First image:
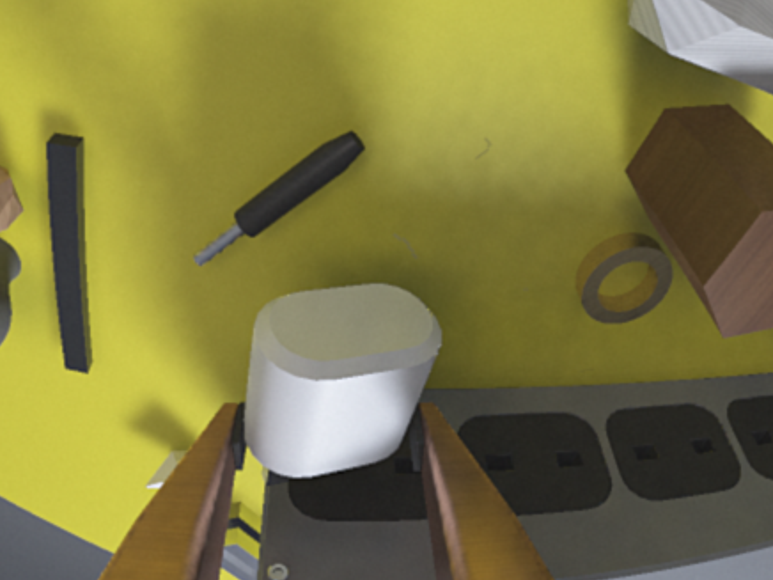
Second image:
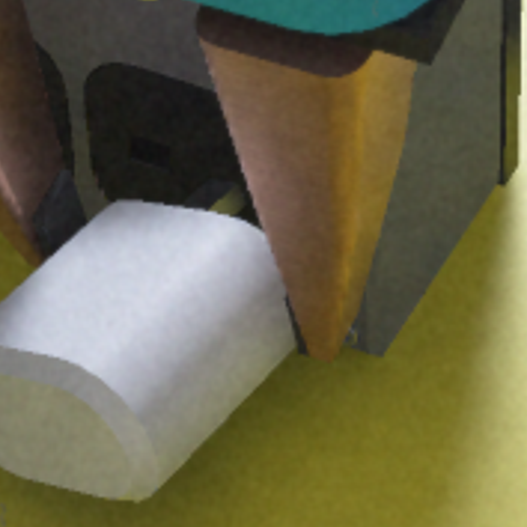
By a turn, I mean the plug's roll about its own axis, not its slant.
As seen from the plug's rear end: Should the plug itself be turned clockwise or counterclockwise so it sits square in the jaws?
clockwise
